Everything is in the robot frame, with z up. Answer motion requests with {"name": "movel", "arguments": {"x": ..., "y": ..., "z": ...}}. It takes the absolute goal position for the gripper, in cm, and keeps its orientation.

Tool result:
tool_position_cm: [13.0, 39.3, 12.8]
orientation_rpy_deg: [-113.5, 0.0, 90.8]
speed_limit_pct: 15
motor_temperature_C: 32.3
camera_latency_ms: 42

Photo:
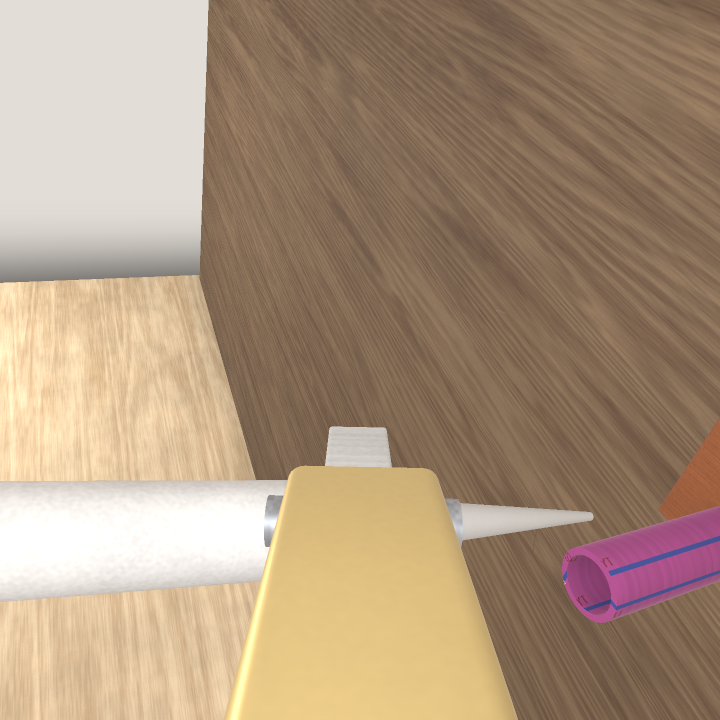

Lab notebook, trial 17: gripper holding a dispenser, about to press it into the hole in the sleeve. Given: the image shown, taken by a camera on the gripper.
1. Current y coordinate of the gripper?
39.3 cm
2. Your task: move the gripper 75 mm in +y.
{"name": "movel", "arguments": {"x": 13.0, "y": 46.8, "z": 12.8}}
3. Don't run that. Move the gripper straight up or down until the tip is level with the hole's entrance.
{"name": "movel", "arguments": {"x": 13.0, "y": 39.3, "z": 12.8}}
